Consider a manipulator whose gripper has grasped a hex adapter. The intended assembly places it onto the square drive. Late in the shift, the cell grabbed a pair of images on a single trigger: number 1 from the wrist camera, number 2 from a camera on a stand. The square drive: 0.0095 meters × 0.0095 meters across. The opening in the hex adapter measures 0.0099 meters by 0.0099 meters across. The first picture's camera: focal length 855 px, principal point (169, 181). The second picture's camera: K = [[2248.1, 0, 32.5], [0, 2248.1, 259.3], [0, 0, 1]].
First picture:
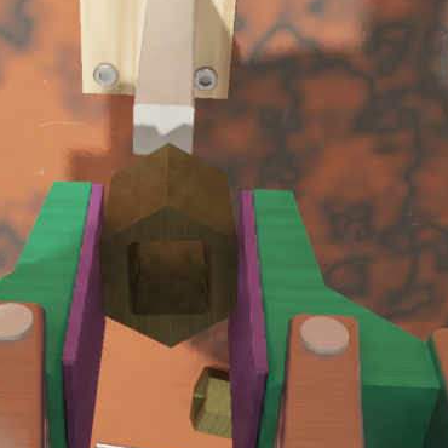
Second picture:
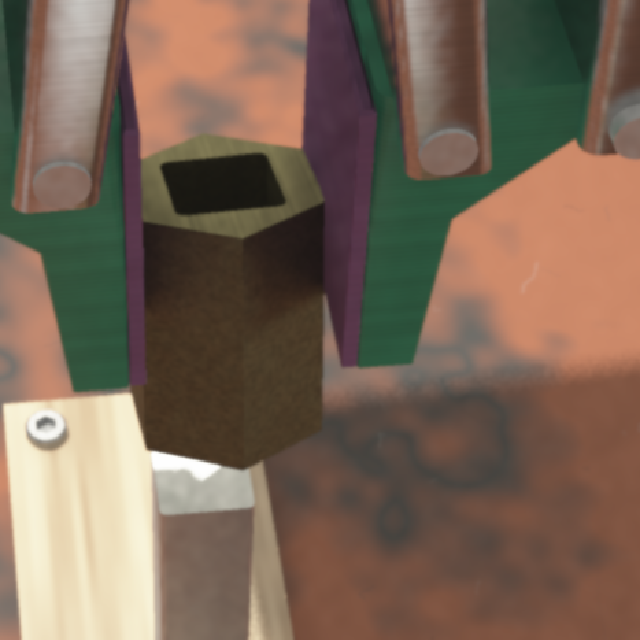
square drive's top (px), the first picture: (163, 130)
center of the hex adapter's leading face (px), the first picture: (170, 203)
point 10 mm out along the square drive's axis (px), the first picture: (160, 166)
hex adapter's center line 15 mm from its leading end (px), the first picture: (169, 244)
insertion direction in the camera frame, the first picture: [0.03, -0.59, 0.81]
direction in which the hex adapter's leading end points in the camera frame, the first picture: [0.01, -0.34, 0.94]
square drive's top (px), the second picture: (202, 473)
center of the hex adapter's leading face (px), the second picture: (224, 413)
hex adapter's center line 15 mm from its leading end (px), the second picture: (223, 279)
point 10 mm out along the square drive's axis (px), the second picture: (202, 411)
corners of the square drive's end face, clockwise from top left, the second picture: (150, 440), (242, 432), (255, 507), (160, 515)
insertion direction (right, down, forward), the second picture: [0.05, 0.67, 0.74]
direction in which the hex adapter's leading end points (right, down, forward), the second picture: [0.05, 0.85, 0.52]
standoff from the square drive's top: 14.2 mm
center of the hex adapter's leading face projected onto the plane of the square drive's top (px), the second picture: (222, 501)
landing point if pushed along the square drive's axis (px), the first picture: (172, 150)
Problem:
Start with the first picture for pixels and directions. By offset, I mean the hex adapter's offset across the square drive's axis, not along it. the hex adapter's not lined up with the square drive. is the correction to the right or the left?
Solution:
to the left
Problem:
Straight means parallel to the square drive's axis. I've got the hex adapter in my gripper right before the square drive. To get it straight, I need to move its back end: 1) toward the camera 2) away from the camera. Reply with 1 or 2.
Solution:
2
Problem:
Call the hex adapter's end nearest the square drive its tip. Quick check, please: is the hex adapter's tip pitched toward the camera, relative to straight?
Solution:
No
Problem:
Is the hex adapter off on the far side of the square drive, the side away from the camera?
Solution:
Yes
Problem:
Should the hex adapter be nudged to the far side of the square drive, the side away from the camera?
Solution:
No
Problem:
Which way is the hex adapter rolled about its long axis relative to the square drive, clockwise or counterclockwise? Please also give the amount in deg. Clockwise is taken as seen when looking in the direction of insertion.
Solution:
3 degrees counterclockwise
